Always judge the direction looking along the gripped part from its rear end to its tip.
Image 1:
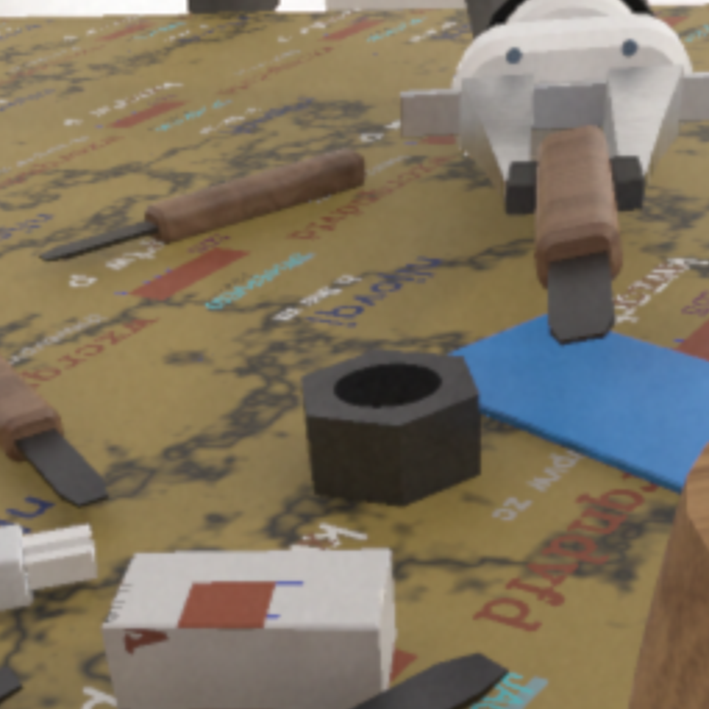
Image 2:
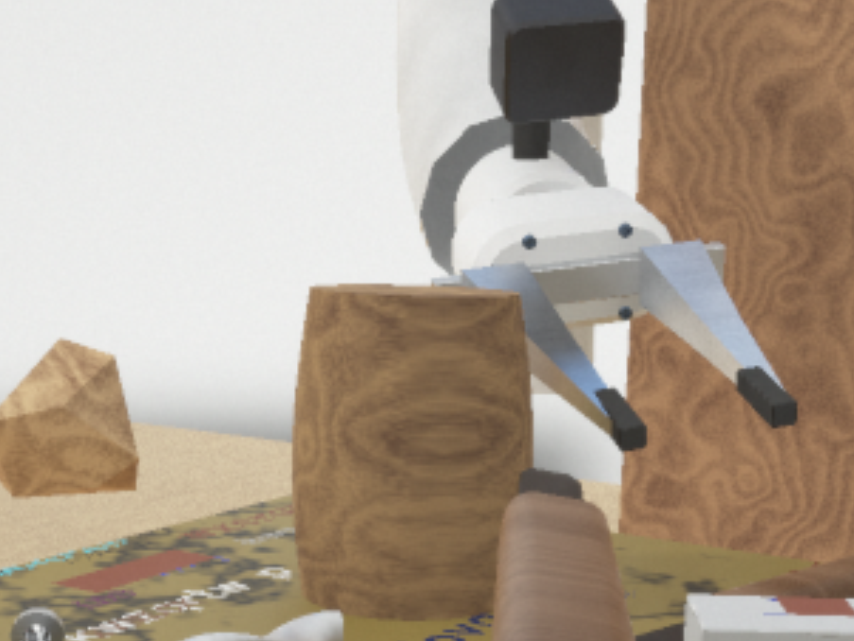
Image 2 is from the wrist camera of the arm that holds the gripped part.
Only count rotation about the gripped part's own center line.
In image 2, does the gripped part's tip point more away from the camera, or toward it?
Away
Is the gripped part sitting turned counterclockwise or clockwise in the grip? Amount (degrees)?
10 degrees clockwise
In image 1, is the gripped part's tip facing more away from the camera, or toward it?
Toward
